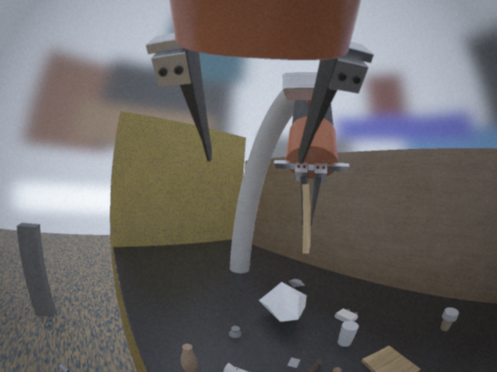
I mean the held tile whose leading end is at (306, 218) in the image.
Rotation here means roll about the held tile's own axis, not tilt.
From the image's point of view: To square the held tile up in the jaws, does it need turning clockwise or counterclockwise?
clockwise
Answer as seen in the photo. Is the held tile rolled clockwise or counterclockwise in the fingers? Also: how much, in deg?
6° counterclockwise
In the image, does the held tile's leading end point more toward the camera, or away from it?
toward
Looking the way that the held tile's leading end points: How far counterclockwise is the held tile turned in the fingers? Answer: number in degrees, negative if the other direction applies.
-6
